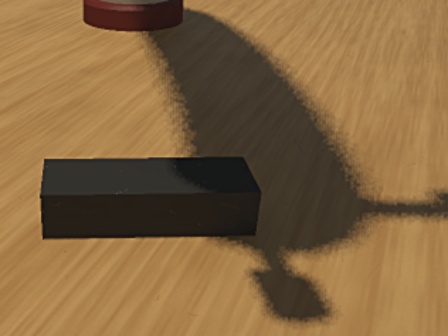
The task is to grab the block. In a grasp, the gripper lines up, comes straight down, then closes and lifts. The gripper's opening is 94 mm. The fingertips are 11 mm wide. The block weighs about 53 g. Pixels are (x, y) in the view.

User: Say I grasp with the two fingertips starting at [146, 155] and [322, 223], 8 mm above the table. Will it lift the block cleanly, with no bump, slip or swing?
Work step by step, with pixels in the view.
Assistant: Way in: clear.
The fingers overlap it by 12 mm from their tips.
They meet a corner or a slope.
That's too steep for friction to hold.
Answer: No.
